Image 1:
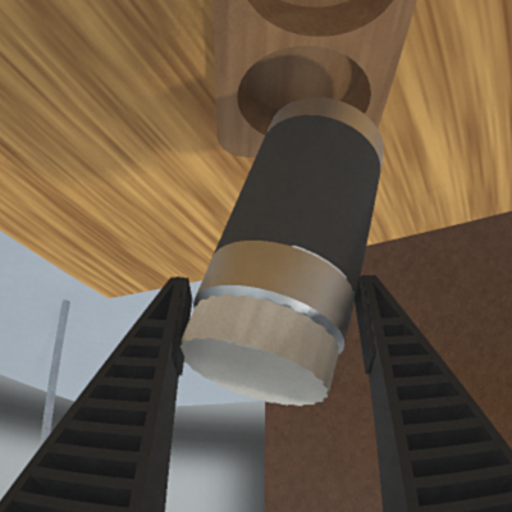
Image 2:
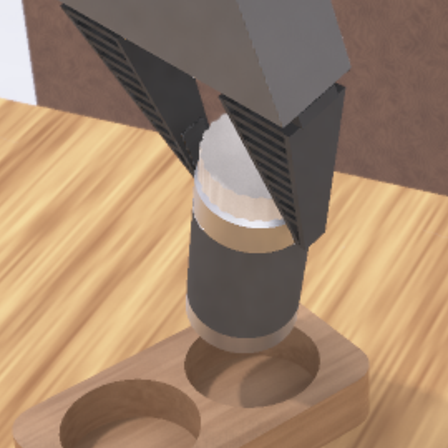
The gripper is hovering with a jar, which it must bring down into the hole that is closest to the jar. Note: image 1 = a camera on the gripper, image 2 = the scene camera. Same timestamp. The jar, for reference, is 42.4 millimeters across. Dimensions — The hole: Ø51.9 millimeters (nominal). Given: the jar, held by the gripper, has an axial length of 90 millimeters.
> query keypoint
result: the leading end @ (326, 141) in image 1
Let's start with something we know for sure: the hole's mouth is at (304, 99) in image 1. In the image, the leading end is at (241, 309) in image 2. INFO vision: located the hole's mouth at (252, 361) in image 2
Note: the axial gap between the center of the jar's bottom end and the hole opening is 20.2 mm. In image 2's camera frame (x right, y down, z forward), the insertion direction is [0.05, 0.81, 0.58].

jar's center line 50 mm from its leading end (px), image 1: (292, 251)
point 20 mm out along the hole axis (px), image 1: (307, 137)
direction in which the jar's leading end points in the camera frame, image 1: [0.29, -0.75, 0.60]
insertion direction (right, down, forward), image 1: [0.00, -0.83, 0.56]
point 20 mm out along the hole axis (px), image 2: (249, 320)
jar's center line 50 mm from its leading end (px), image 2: (251, 227)
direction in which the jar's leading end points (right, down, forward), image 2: [-0.07, 0.62, 0.78]
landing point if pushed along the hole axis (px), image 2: (244, 350)
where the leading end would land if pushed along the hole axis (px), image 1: (322, 103)
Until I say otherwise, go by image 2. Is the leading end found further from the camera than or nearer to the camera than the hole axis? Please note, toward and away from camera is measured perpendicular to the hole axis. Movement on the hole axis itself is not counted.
further
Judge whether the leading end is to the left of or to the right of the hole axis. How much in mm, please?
left, 3 mm
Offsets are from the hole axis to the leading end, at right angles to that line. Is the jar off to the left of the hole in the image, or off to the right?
It's off to the left.
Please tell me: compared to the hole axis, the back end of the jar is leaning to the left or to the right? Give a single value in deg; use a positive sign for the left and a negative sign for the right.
-6
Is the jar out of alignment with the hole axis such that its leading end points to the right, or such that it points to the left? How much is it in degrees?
left, 6°
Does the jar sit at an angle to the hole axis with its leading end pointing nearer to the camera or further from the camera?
further
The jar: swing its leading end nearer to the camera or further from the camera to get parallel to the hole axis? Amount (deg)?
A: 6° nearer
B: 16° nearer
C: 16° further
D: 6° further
B
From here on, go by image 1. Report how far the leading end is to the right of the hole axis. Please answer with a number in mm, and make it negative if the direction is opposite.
+7
